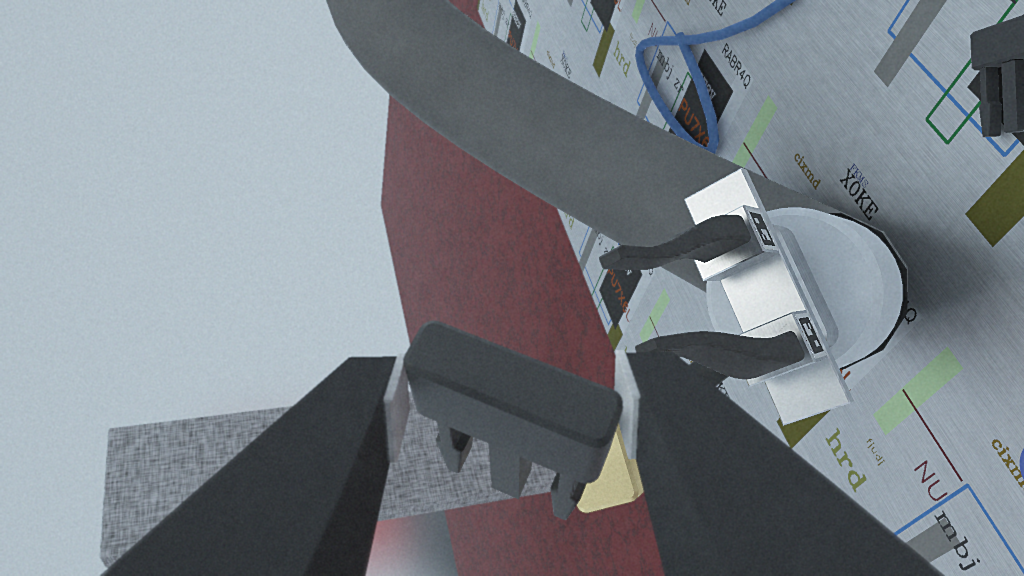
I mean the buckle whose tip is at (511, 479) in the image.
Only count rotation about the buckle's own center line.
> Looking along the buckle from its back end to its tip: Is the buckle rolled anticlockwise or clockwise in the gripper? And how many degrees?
24.5° clockwise
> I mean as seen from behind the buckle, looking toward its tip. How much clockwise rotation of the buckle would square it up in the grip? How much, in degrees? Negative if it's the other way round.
-24.5
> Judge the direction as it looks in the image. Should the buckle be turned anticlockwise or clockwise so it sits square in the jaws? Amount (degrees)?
24.5° anticlockwise
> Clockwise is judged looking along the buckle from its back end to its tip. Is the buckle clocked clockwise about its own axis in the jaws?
yes
